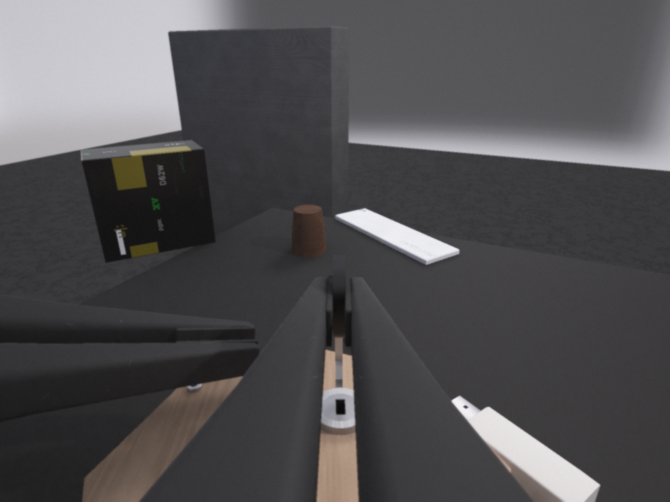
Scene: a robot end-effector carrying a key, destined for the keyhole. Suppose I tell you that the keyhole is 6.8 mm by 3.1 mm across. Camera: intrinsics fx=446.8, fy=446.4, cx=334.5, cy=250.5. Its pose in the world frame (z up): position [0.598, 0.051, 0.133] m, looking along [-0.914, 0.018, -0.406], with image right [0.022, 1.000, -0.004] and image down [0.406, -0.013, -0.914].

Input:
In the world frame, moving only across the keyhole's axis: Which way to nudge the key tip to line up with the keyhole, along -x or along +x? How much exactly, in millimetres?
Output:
+x, 5 mm

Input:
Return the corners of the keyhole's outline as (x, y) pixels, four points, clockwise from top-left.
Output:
x=335, y=399, x=345, y=399, x=345, y=414, x=335, y=414

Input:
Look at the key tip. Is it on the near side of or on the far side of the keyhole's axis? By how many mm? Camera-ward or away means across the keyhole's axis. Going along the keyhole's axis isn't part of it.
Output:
Far side, 5 mm

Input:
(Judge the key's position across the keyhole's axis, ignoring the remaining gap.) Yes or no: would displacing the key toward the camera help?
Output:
Yes

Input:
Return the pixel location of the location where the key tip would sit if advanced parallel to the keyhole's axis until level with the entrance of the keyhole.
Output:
x=339, y=395

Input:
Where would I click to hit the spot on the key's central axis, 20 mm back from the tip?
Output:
x=338, y=333

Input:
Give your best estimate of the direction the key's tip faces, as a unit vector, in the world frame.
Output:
[0.00, 0.00, -1.00]

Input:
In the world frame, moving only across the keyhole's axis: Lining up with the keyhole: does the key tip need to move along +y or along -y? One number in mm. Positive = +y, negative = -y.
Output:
0

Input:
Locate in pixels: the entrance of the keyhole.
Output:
x=340, y=406

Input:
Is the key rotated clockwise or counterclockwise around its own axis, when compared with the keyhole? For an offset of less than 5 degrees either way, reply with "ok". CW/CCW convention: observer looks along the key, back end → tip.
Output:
ok

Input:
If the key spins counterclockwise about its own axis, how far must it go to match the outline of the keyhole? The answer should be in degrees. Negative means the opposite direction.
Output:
2

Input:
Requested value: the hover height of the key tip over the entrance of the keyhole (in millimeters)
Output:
4 mm

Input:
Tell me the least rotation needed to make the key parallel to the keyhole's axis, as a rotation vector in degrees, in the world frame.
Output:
[0, 0, 0]

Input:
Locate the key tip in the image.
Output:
x=339, y=385

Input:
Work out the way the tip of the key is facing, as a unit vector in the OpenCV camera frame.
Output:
[0.00, 0.91, 0.41]
